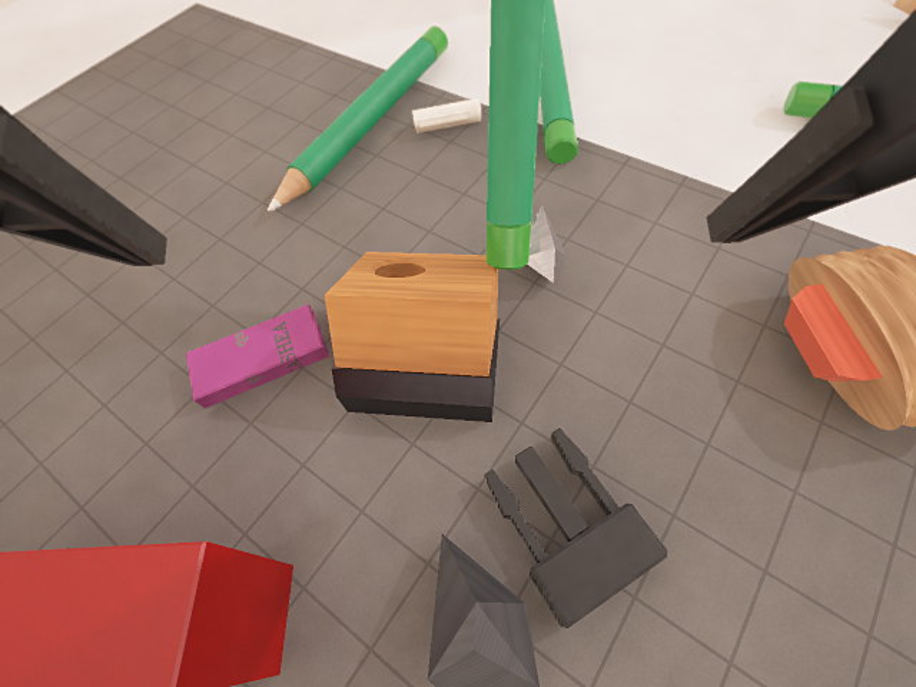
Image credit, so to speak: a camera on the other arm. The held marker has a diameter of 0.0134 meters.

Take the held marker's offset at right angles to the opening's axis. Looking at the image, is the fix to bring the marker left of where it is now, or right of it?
The fix is to bring it left.
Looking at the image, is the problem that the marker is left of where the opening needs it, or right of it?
It's right of it.
